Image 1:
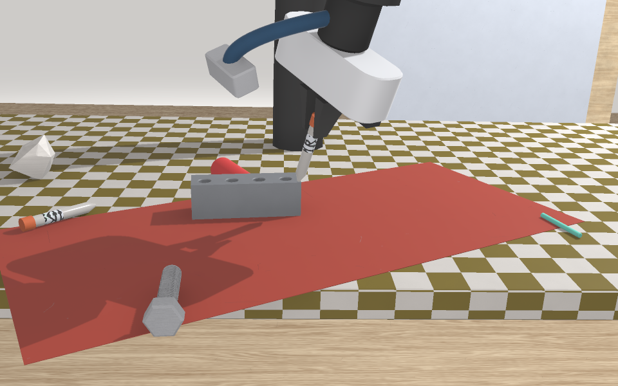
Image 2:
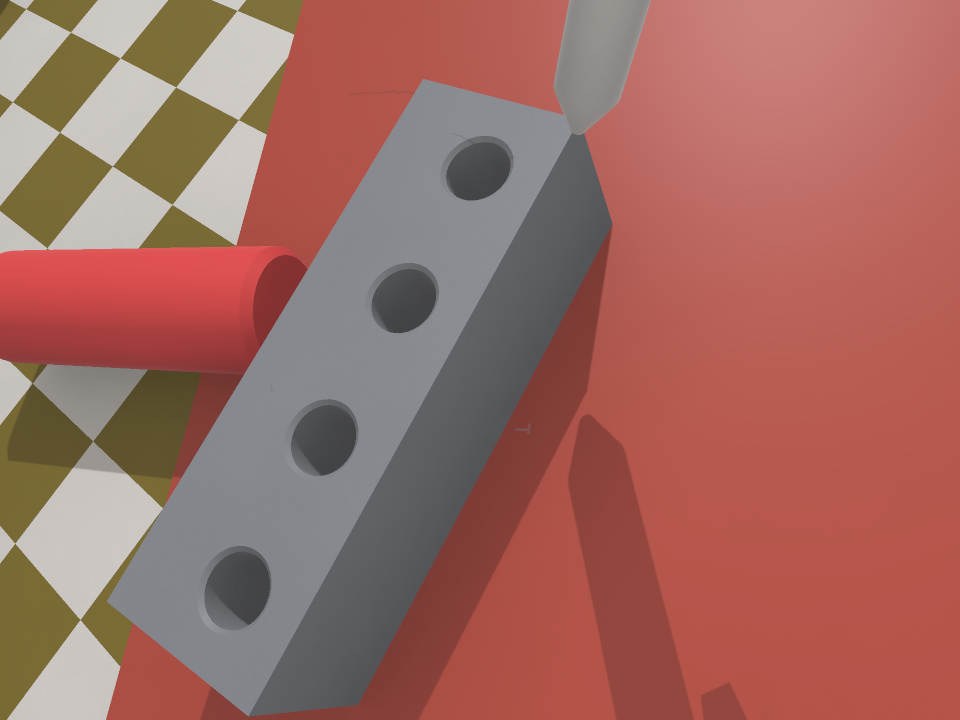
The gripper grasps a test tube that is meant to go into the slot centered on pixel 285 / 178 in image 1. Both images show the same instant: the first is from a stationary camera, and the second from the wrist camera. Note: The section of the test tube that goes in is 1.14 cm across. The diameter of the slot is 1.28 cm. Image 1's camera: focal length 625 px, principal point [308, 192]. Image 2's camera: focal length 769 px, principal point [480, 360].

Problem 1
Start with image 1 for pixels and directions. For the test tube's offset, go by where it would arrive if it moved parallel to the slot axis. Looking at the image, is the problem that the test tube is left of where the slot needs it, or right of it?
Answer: It's right of it.
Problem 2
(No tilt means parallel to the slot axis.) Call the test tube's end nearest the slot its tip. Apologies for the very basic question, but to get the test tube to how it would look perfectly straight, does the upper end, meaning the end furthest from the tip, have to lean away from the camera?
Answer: Yes
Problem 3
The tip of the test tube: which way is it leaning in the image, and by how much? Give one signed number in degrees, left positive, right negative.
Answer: 13°
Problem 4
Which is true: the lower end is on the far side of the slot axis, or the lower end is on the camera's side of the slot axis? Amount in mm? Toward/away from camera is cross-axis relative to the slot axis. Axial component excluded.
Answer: camera's side, 14.2 mm
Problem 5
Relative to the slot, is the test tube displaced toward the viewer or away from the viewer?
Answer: Toward the viewer
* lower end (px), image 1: [298, 180]
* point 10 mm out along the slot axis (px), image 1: [285, 169]
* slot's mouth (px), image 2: [476, 168]
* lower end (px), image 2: [577, 128]
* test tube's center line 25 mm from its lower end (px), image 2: [605, 16]
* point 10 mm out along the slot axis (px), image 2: [458, 135]
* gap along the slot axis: 2.4 mm
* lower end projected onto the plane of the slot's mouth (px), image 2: [580, 136]
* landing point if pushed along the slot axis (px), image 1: [298, 183]
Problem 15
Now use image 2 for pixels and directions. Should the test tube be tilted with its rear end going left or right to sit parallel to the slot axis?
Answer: left
